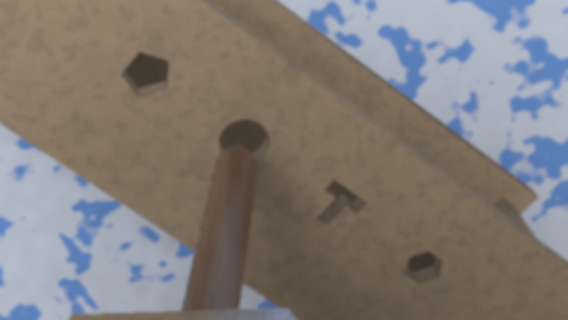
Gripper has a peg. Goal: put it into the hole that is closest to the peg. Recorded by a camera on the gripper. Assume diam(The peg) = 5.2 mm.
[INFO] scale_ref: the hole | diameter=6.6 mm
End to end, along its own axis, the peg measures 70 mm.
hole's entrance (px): (244, 142)
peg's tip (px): (238, 156)
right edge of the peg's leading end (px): (250, 154)
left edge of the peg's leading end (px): (226, 157)
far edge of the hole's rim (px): (248, 164)
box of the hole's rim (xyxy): [218, 119, 269, 165]
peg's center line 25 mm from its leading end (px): (217, 267)
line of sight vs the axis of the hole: 27.8°
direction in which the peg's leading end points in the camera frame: [0.18, -0.33, 0.93]
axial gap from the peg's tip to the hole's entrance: 7.0 mm
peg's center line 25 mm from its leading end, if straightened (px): (261, 276)
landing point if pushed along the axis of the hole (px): (233, 130)
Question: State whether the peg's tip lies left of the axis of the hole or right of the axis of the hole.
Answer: left
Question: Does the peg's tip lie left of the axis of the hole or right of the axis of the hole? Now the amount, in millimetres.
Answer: left, 1.1 mm
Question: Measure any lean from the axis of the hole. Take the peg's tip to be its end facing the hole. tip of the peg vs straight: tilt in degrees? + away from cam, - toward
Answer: +3.6°
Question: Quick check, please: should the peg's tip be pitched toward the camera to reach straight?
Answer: Yes
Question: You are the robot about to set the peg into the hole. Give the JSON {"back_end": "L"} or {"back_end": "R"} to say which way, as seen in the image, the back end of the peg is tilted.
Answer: {"back_end": "L"}
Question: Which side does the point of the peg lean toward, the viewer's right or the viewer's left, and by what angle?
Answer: The viewer's right, 9.2°
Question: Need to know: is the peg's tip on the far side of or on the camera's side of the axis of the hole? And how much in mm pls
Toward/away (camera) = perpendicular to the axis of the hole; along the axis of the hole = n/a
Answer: camera's side, 2.0 mm
